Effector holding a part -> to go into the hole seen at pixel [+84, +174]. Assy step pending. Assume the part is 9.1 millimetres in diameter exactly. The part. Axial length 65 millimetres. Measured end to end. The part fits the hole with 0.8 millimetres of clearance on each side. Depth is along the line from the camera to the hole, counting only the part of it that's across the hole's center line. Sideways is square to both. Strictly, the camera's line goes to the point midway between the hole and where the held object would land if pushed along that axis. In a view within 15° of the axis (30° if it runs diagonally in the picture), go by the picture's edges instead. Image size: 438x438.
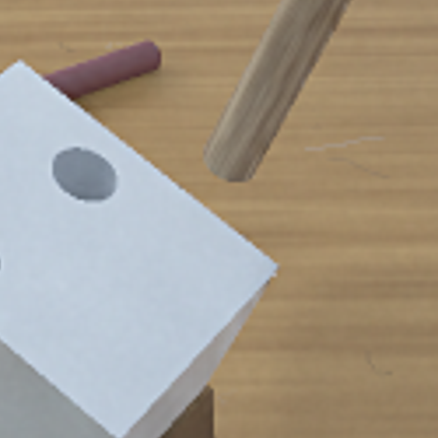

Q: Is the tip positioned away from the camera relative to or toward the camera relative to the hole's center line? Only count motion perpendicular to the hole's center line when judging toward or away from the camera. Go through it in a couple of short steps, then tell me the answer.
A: Tip at (226, 165), hole at (84, 174)
Gap along the axis ≈ 0.2 mm
Pushed straight in, it lands at (226, 166)
Its miss has a component of 74.3 px away from the camera
Scale that way ≈ 4.42 px/mm
Offset = 74.3 / 4.42 = 16.8 mm
Final answer: away
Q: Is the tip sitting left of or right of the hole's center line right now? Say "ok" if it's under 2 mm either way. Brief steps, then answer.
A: Tip at (226, 165), hole at (84, 174)
Gap along the axis ≈ 0.2 mm
Pushed straight in, it lands at (226, 166)
Its miss has a component of 121.0 px right
Scale that way ≈ 6.38 px/mm
Offset = 121.0 / 6.38 = 19.0 mm
Final answer: right
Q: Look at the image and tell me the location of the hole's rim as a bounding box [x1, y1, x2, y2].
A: [51, 147, 117, 201]
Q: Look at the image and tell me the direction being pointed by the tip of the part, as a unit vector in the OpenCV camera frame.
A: [-0.34, 0.74, 0.58]
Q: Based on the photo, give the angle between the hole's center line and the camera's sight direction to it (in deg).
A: 45°
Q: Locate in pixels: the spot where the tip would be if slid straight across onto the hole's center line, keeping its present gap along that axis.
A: (85, 173)
